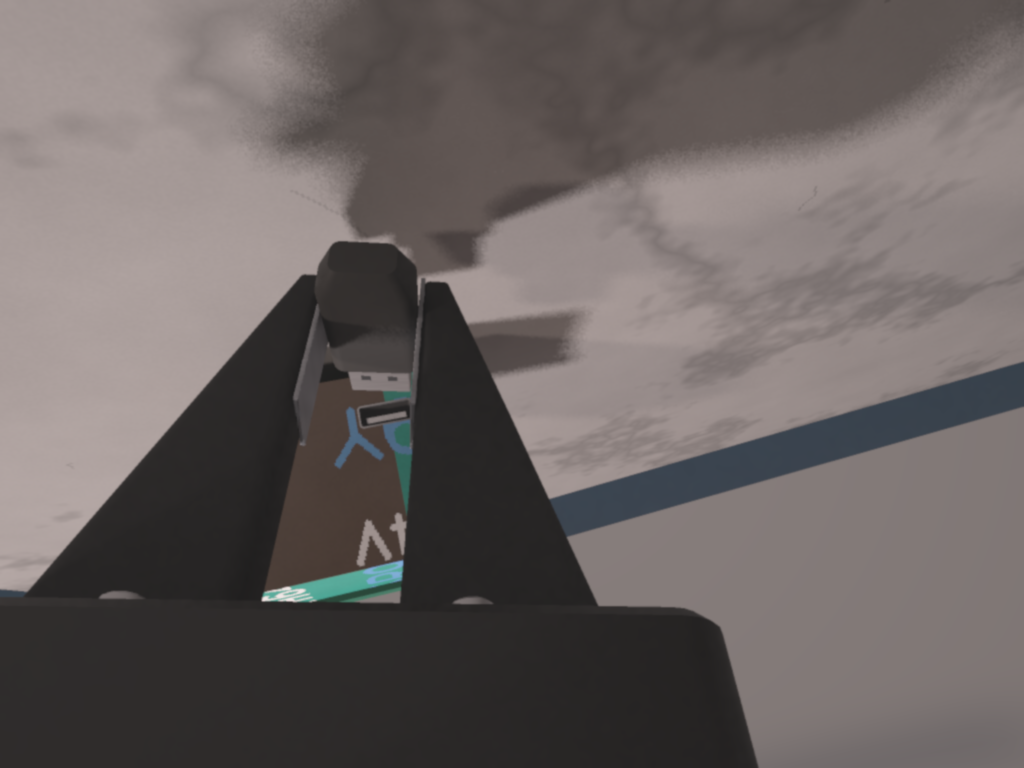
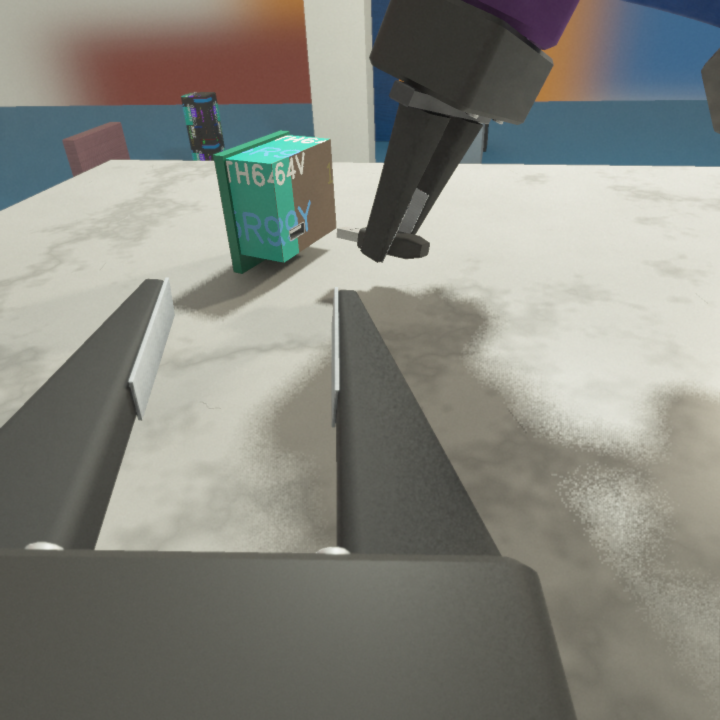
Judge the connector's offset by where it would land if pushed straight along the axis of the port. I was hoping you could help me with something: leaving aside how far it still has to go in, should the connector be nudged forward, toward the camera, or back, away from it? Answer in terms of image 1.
back

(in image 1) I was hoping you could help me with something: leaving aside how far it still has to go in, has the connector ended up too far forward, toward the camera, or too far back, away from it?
forward

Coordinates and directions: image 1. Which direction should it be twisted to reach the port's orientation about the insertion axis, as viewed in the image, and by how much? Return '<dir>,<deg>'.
counterclockwise,14

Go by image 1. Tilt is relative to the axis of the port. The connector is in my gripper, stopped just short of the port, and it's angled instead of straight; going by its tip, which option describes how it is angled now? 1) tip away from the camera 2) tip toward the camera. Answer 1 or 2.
2

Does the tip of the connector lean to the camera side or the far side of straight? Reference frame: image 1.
It leans to the camera side, by 4°.
